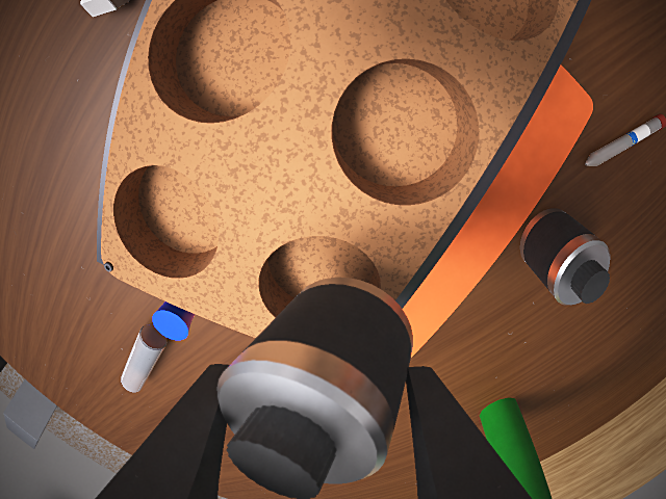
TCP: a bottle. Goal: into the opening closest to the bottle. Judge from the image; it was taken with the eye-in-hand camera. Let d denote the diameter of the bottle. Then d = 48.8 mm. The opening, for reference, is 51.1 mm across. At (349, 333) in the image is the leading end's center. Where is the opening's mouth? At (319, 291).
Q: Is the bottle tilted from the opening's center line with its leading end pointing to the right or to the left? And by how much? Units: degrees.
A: right, 19 degrees
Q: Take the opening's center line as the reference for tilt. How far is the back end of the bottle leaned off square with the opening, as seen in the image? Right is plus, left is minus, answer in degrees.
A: -19°
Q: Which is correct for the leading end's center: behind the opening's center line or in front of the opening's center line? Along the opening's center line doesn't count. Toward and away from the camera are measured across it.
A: behind
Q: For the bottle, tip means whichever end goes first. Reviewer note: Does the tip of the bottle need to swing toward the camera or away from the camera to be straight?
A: The tip needs to swing 10° toward the camera.
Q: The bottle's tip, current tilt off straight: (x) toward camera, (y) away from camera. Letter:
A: y
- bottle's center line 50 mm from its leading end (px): (293, 434)
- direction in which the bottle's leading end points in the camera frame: [0.32, -0.34, 0.88]
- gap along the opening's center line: 18.4 mm
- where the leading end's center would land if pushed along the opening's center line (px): (348, 303)
